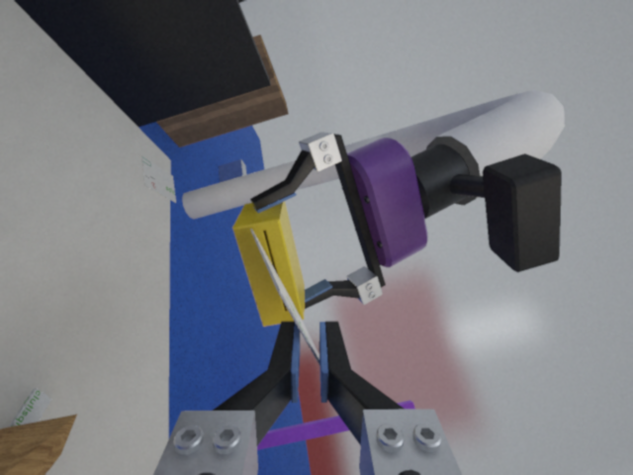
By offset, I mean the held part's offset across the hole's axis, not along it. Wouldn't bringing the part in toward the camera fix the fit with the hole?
No
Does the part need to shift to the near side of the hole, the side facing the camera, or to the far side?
far
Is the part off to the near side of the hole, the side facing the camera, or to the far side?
near
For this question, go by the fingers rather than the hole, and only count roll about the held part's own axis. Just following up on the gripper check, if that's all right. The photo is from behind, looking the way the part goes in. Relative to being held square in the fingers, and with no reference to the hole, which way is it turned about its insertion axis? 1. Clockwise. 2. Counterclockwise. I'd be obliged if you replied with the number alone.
2
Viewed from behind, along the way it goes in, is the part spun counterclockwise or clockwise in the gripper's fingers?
counterclockwise
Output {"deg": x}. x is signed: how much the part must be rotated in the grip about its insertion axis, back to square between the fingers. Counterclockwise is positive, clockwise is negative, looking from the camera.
{"deg": -26}
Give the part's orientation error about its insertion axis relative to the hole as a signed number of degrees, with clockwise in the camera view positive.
-13°
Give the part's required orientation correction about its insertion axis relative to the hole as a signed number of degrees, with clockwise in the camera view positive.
13°
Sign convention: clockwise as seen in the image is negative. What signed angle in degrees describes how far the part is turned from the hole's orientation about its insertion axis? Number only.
13
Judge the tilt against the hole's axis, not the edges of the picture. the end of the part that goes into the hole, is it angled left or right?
left
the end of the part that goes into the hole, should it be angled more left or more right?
right
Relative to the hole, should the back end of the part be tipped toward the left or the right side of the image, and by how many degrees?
Toward the left side, 13 degrees
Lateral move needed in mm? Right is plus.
2 mm
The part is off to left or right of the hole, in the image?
Left
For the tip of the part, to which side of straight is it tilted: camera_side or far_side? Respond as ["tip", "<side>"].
["tip", "far_side"]
